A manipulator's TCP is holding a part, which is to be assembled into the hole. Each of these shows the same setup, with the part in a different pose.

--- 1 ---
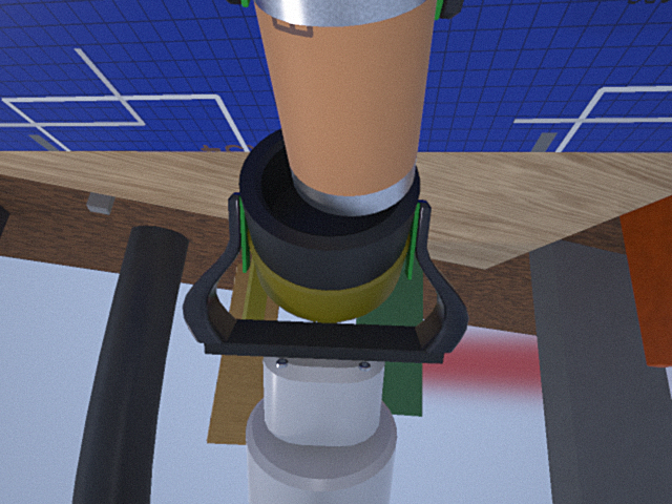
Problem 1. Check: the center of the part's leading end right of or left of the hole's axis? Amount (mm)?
right, 8.1 mm

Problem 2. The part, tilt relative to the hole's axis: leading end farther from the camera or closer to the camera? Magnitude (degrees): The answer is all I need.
closer, 1°

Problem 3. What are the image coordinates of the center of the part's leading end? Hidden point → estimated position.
[353, 174]

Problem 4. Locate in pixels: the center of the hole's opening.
[330, 176]

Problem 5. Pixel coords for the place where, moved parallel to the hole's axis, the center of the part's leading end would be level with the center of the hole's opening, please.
[352, 180]

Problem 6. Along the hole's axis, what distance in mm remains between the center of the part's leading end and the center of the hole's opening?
3.1 mm

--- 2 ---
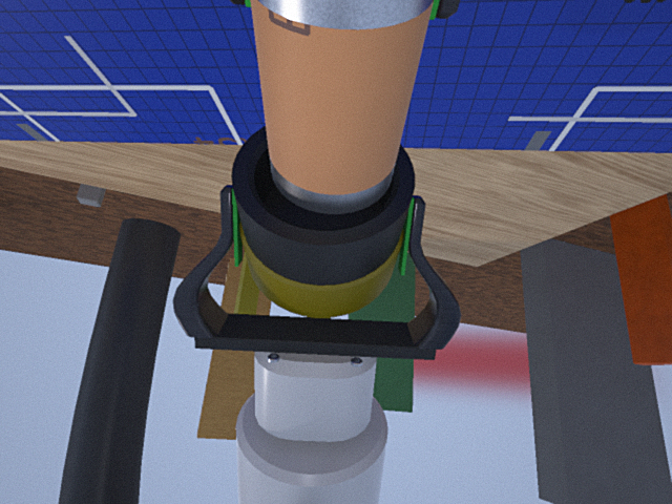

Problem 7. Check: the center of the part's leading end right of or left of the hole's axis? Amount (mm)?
right, 2.7 mm

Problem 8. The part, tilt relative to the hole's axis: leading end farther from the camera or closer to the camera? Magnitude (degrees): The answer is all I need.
0°

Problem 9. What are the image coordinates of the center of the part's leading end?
[331, 171]

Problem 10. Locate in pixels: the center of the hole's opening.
[324, 169]

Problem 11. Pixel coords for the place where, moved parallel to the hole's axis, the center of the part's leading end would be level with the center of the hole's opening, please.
[331, 172]

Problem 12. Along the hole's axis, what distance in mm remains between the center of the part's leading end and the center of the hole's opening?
0.7 mm

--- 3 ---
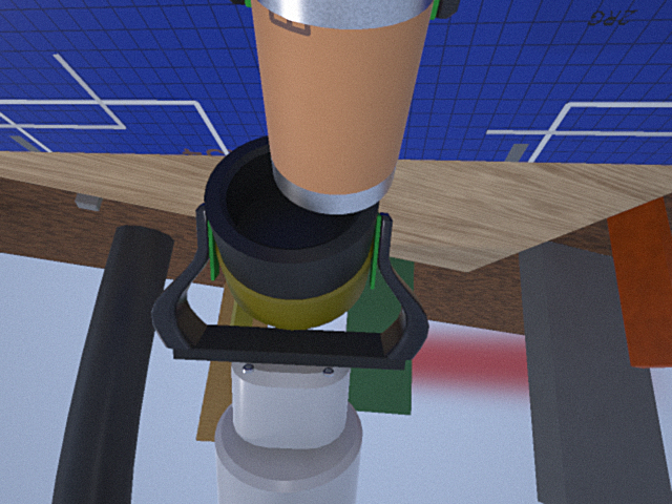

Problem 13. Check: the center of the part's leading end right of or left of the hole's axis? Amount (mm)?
right, 14.7 mm

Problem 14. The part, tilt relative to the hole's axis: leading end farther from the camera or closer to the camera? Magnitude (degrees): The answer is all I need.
0°

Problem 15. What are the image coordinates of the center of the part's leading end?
[333, 171]

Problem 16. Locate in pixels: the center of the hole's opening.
[293, 190]

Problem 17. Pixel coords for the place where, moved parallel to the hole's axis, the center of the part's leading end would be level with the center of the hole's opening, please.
[332, 191]

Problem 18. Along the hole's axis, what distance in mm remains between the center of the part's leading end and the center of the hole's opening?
10.2 mm

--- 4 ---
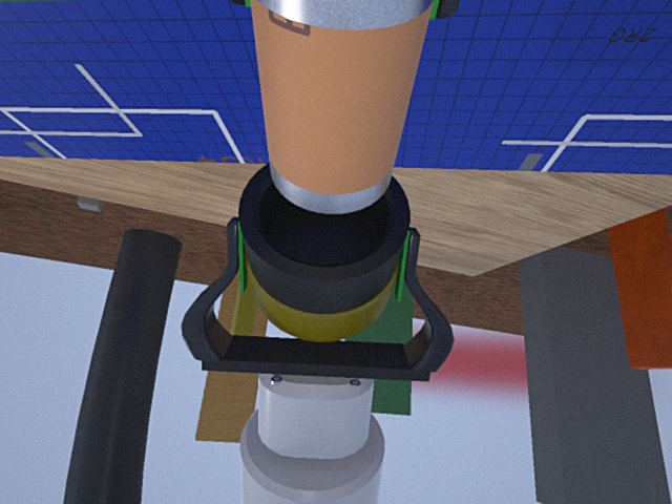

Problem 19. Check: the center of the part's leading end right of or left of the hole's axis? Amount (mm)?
right, 1.5 mm

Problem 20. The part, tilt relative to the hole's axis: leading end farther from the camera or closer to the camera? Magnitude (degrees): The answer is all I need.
0°

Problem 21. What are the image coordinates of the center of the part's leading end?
[331, 171]

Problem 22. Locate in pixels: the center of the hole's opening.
[325, 206]

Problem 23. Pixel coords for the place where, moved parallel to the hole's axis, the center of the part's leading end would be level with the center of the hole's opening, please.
[329, 199]

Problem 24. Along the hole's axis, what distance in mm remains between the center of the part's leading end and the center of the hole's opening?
14.9 mm

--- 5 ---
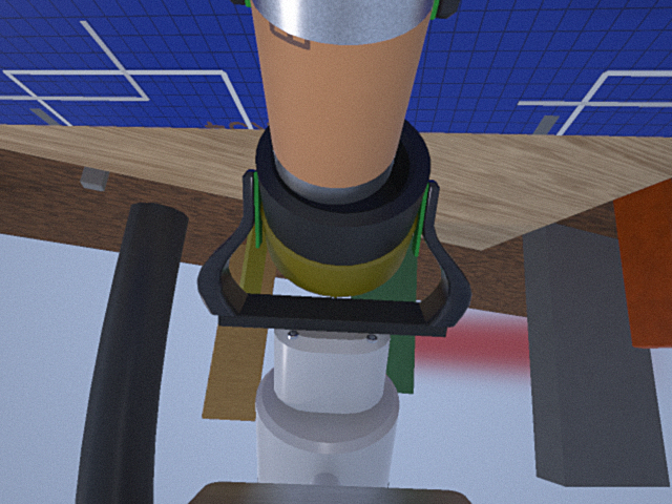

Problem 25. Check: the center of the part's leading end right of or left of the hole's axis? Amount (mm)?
left, 3.5 mm

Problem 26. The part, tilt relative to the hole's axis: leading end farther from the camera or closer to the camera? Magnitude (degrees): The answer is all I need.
farther, 4°

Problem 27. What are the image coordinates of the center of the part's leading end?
[334, 159]

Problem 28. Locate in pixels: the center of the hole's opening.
[343, 154]

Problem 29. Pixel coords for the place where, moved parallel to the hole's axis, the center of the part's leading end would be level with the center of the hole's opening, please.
[333, 162]

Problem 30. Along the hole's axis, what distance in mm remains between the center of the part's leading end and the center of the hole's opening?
1.5 mm
